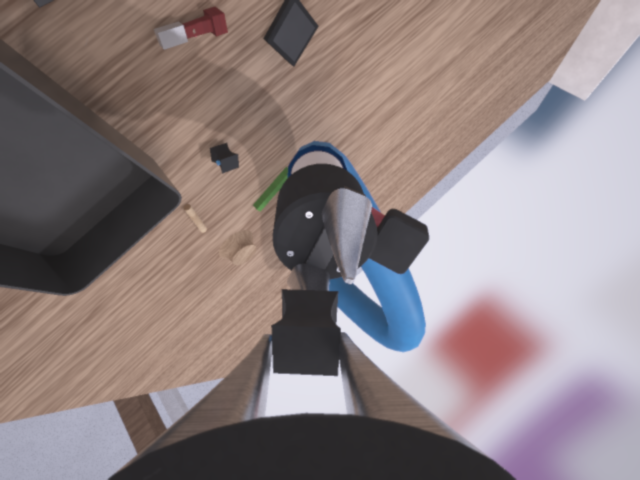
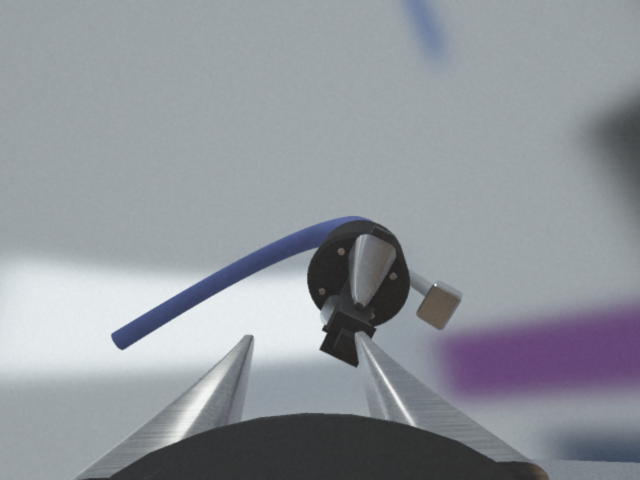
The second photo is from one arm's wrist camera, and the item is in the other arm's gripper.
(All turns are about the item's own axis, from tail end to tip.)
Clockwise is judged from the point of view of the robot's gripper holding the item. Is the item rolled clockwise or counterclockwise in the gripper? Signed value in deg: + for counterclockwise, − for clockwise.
-1
